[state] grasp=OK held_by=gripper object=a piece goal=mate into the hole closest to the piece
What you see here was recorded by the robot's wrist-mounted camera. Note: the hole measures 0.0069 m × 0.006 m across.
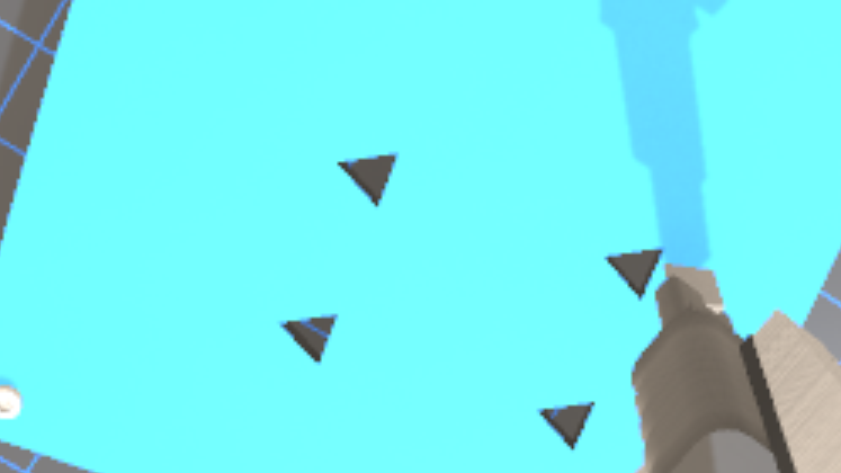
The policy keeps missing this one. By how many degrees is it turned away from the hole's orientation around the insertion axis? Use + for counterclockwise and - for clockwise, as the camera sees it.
-16.9°
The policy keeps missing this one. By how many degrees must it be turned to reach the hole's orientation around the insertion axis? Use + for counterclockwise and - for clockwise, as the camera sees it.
16.9°
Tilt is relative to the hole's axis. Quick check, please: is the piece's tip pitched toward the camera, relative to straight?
No
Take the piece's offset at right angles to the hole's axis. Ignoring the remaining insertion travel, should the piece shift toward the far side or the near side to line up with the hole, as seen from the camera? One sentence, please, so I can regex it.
It should shift toward the near side.
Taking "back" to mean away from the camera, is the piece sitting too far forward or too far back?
too far back
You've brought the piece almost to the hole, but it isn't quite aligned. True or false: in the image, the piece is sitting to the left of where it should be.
False
